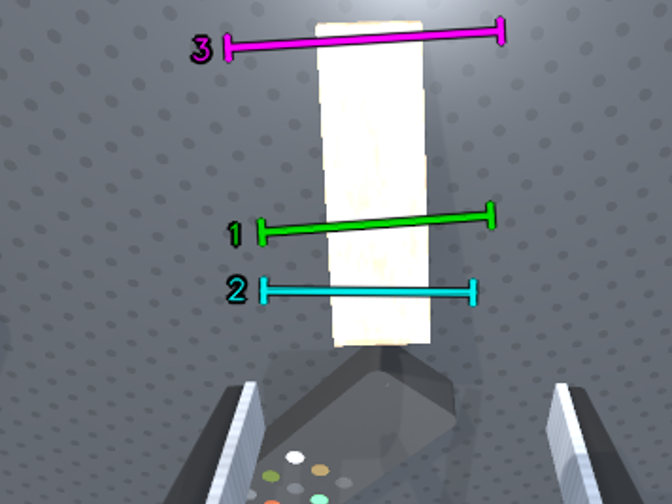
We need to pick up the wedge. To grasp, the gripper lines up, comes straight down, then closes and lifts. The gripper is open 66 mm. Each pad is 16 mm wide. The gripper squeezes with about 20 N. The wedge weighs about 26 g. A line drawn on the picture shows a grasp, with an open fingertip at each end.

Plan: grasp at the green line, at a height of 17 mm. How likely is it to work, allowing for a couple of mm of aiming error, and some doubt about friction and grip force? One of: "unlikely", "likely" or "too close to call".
likely
